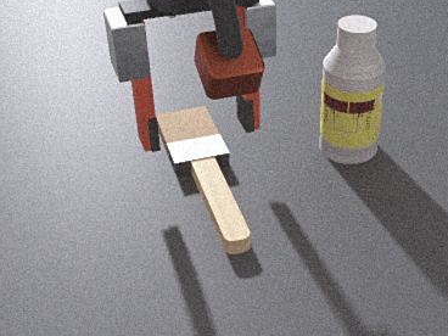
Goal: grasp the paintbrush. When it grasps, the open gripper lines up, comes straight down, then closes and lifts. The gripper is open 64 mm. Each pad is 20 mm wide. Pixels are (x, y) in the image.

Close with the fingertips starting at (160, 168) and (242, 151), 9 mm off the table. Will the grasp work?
Yes
